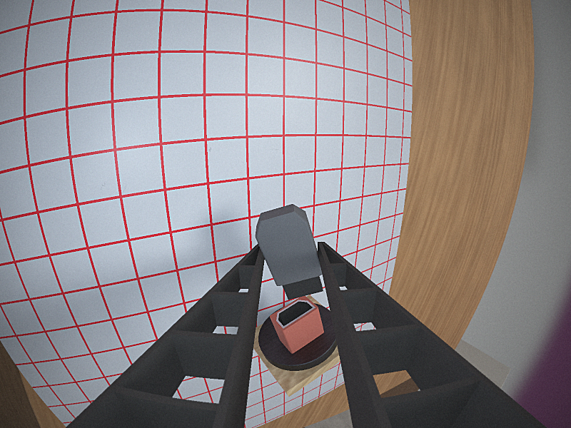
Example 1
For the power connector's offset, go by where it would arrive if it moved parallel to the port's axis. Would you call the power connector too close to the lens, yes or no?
No
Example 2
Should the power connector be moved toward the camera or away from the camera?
toward the camera
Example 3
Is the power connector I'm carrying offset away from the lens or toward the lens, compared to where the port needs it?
It's offset away from the lens.
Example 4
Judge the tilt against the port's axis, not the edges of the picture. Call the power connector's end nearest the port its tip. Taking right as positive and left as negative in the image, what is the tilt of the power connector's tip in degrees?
3°
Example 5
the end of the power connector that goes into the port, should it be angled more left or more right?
left
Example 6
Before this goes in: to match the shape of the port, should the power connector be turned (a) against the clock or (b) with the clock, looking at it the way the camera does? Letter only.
a
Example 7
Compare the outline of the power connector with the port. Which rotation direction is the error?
Clockwise
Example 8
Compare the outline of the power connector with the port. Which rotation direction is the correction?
Counterclockwise
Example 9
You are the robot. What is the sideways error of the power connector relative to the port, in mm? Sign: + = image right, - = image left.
+9.4 mm
